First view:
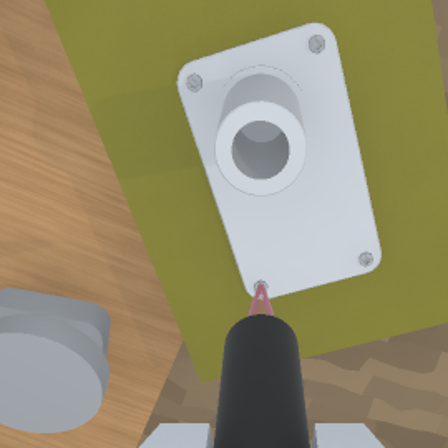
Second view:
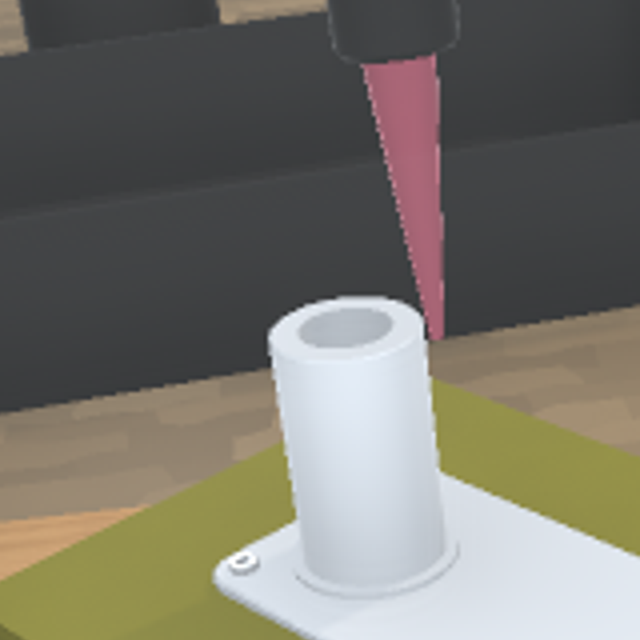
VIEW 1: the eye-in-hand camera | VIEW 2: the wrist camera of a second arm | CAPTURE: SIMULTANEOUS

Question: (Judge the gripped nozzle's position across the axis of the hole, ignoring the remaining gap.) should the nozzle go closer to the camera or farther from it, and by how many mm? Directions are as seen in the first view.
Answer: closer to the camera, 32 mm

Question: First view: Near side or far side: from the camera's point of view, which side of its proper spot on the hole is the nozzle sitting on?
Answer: Far side

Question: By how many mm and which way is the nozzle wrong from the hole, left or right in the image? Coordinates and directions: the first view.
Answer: 1 mm right

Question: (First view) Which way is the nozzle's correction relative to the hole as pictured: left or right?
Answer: Left

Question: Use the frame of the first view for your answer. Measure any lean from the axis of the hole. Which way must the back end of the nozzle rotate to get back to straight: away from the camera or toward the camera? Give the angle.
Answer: Away from the camera, 5.2°

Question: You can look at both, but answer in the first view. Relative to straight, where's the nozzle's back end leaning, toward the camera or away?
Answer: It's leaning toward the camera.

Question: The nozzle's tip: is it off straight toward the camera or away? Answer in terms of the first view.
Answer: Away, by 5.2°.
